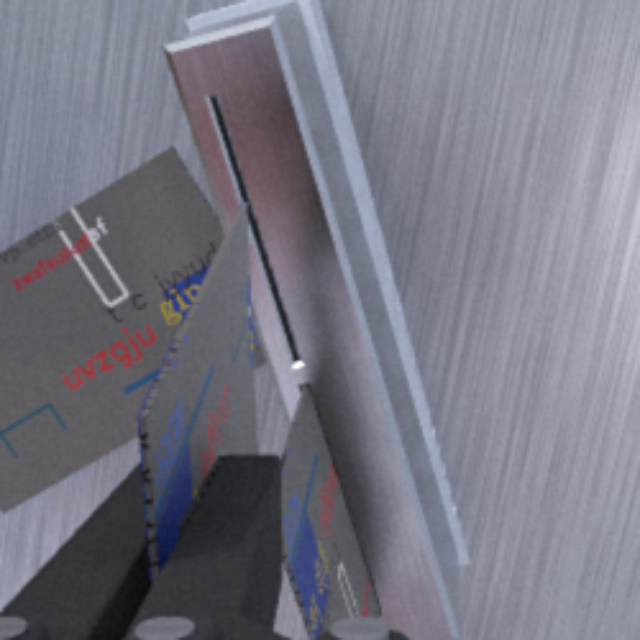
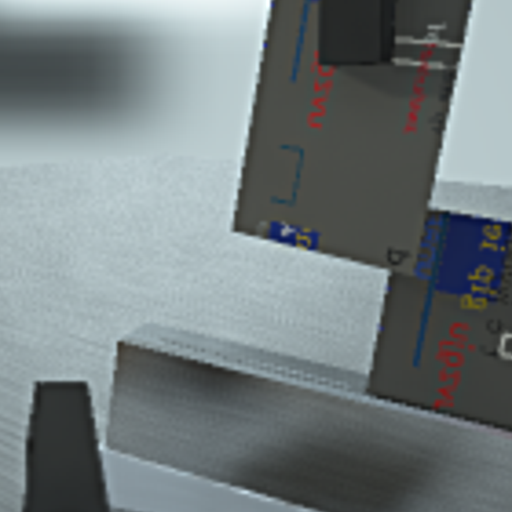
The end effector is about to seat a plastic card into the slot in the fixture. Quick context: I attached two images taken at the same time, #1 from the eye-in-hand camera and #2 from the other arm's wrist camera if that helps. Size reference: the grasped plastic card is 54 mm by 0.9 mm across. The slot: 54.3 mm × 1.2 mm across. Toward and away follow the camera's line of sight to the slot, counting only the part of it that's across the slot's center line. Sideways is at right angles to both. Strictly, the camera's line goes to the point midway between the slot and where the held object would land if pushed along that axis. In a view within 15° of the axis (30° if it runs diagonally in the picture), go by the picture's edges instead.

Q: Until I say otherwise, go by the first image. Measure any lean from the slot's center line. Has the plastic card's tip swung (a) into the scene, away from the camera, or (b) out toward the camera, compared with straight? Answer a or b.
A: a
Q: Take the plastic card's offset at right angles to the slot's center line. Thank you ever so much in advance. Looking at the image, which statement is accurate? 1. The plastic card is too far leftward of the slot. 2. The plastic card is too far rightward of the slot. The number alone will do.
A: 2
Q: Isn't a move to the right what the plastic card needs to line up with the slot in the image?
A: No
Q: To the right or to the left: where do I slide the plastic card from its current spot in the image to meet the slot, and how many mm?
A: To the left, 9 mm
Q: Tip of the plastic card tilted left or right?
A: Left
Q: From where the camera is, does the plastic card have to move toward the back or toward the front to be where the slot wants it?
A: front
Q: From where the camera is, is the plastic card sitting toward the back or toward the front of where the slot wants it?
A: back
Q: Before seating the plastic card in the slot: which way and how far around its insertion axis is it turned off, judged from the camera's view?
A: clockwise 15°
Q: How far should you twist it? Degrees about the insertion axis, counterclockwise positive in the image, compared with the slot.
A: +15
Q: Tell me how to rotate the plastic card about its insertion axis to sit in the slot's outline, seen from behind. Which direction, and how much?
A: Counterclockwise, 15 degrees
